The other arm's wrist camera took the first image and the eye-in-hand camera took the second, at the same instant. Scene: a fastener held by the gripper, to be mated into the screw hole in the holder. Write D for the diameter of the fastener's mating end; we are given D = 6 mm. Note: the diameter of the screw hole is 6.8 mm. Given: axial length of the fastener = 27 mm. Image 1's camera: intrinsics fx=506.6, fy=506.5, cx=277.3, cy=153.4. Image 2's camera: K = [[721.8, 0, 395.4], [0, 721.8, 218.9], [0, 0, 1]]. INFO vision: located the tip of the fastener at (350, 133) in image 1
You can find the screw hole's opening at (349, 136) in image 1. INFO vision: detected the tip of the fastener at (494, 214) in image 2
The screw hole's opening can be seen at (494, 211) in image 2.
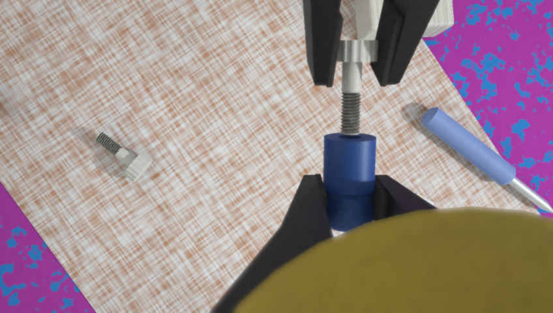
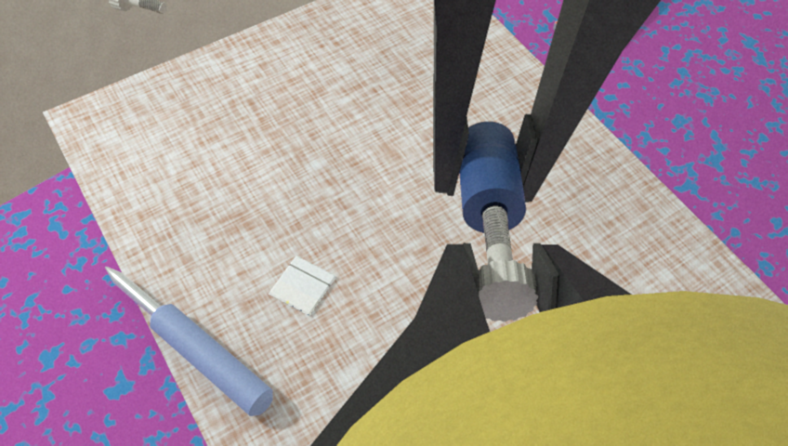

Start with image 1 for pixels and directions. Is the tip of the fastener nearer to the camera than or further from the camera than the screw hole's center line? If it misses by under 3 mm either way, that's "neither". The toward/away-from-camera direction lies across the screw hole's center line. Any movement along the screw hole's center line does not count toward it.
neither
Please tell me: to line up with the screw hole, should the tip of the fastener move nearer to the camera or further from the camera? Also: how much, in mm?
0.0 mm
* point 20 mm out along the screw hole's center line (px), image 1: (352, 69)
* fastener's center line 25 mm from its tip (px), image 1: (352, 48)
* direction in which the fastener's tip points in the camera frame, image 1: [0.00, 0.98, 0.21]
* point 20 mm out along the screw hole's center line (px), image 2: (501, 272)
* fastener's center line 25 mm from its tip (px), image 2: (504, 293)
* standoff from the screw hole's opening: 1.1 mm
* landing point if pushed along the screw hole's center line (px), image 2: (494, 211)
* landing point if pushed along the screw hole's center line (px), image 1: (349, 136)
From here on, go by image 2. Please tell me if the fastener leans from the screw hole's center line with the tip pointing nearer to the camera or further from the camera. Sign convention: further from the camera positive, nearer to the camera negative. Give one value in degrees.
0.0
